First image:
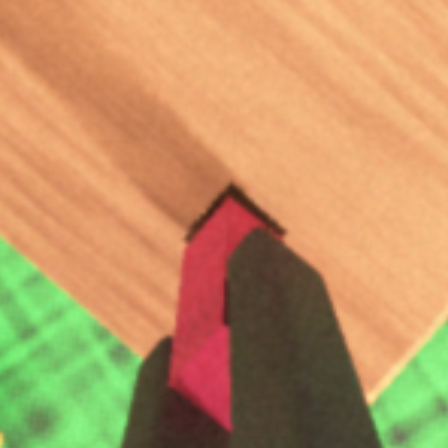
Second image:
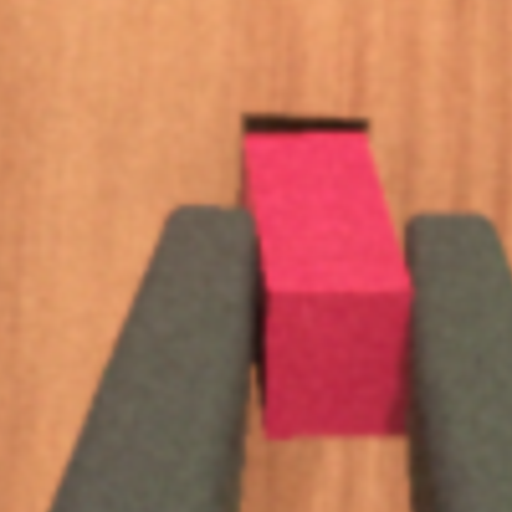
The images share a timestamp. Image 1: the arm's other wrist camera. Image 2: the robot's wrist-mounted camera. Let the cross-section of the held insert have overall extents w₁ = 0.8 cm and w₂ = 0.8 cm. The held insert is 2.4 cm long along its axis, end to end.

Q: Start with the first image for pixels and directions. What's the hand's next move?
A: Swing the held insert's tail end 5° toward the camera, pivoting on its tip. Then push it straight in.
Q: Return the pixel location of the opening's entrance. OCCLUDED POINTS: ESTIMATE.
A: (234, 234)
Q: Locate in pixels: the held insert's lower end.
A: (234, 245)
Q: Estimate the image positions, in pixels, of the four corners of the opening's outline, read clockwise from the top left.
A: (231, 183), (286, 231), (237, 285), (182, 237)
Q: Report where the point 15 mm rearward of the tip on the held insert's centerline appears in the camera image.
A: (230, 322)
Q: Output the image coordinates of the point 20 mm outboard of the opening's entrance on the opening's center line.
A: (233, 322)
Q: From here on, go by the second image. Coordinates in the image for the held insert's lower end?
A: (303, 195)
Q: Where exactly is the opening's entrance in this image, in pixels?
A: (302, 180)
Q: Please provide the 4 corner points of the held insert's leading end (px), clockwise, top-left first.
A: (244, 134), (365, 133), (362, 256), (240, 258)
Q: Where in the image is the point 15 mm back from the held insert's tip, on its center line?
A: (323, 292)
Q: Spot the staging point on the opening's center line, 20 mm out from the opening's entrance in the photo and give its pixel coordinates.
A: (304, 322)
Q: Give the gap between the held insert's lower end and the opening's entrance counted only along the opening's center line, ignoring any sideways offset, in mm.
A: 3 mm
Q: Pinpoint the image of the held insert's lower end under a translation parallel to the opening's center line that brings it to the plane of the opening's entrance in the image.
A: (303, 179)
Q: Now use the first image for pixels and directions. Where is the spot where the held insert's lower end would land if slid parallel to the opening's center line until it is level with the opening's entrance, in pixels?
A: (234, 235)
